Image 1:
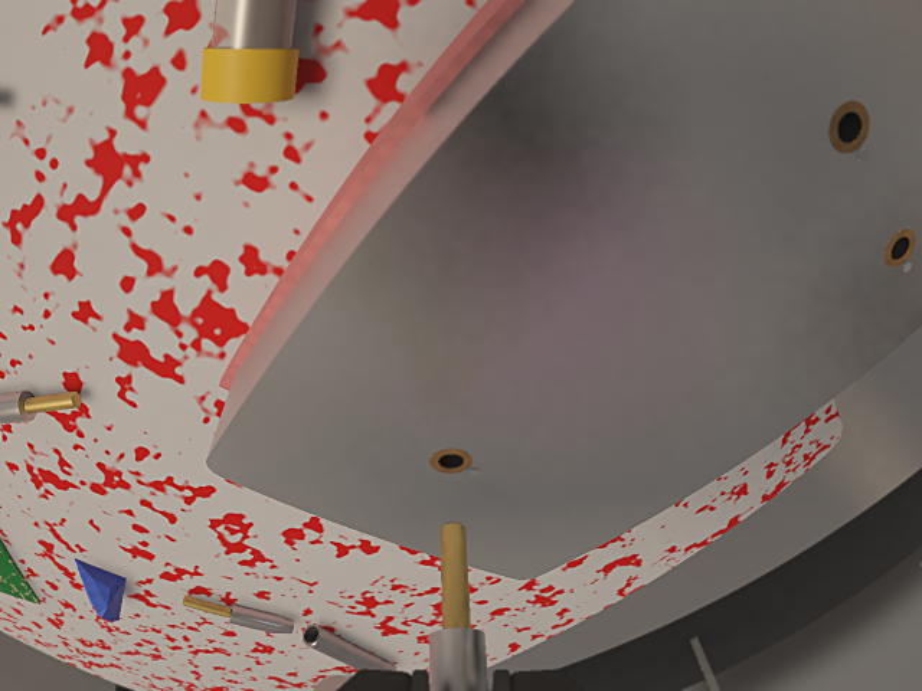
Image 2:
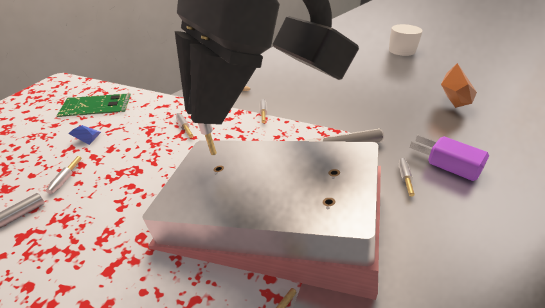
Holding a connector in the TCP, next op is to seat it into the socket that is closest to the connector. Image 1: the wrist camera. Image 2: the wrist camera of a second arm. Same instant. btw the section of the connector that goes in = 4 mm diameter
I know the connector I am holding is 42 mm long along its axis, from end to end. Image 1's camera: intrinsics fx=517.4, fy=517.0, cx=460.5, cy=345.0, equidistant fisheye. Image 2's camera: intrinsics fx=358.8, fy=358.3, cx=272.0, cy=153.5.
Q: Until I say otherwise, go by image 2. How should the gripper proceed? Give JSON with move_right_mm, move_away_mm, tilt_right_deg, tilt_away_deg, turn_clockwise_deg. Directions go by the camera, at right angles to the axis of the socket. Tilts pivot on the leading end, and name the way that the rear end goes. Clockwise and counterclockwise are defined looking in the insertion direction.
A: {"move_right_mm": 0.1, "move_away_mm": -0.1, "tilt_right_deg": 0, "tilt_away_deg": 0, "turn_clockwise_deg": 0}
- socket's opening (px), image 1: (451, 461)
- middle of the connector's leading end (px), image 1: (452, 526)
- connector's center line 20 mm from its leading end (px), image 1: (457, 649)
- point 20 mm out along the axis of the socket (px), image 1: (455, 568)
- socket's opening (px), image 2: (218, 168)
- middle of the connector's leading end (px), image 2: (213, 154)
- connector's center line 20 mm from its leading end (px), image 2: (206, 128)
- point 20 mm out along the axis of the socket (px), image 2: (211, 144)
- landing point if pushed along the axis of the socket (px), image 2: (218, 168)
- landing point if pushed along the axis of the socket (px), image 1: (450, 461)
